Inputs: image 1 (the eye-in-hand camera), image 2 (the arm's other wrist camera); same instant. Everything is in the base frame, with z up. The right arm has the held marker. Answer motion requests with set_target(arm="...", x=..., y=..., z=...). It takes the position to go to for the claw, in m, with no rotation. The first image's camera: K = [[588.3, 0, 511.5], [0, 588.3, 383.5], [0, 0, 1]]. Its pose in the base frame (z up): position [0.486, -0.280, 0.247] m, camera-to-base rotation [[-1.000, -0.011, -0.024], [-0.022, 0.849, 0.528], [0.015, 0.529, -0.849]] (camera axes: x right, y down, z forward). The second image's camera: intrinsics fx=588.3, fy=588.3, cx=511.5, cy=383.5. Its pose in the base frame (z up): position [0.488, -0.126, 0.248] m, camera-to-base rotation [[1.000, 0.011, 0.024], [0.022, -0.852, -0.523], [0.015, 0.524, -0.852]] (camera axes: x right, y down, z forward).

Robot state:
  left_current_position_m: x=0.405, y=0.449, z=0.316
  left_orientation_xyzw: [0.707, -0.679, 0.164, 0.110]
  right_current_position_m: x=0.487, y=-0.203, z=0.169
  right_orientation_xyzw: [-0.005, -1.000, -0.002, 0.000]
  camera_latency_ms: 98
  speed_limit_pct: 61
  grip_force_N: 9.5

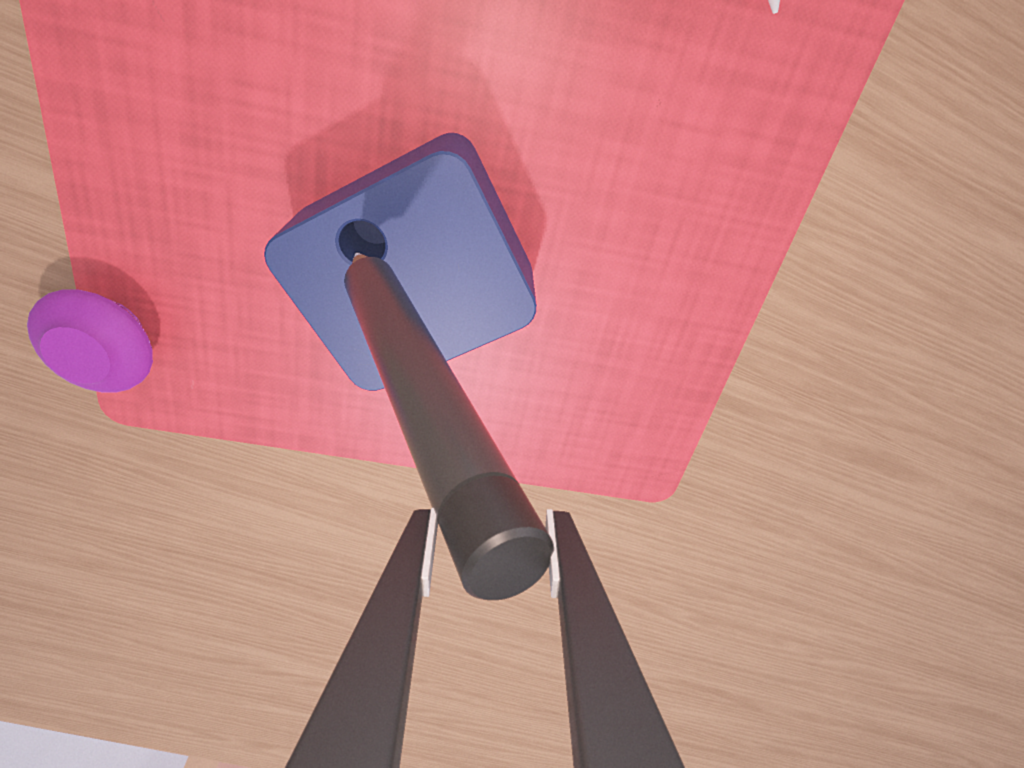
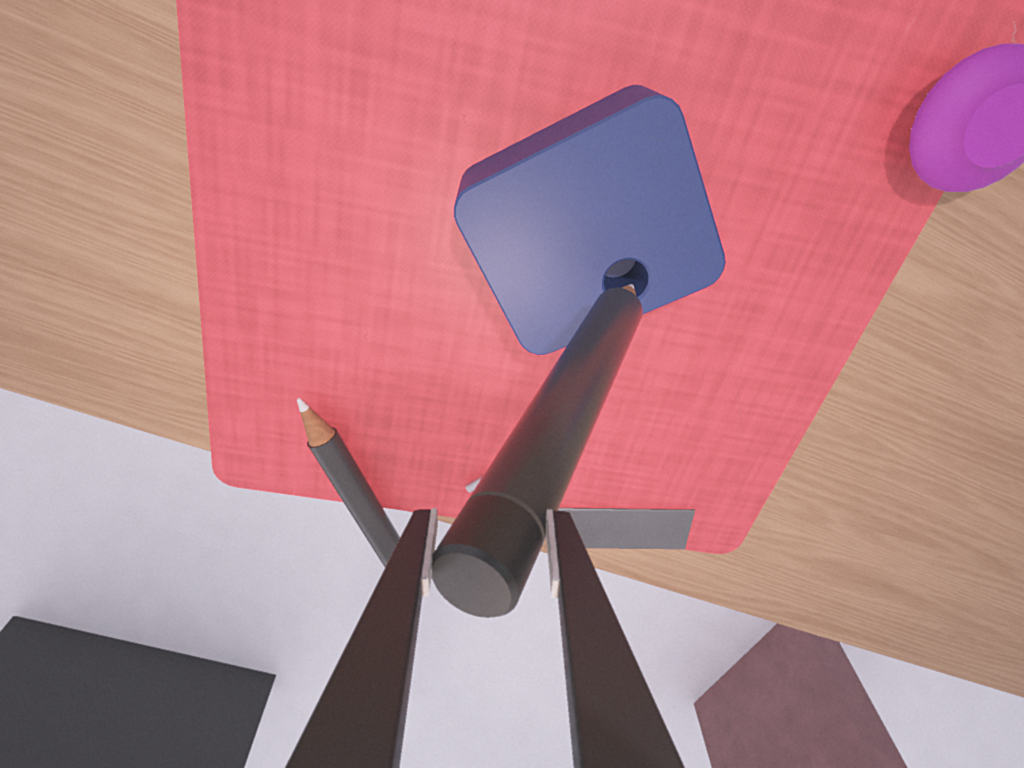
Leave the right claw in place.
set_target(arm="right", x=0.487, y=-0.203, z=0.169)
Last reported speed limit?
61%
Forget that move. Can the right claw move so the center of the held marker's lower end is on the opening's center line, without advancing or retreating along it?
set_target(arm="right", x=0.487, y=-0.204, z=0.169)
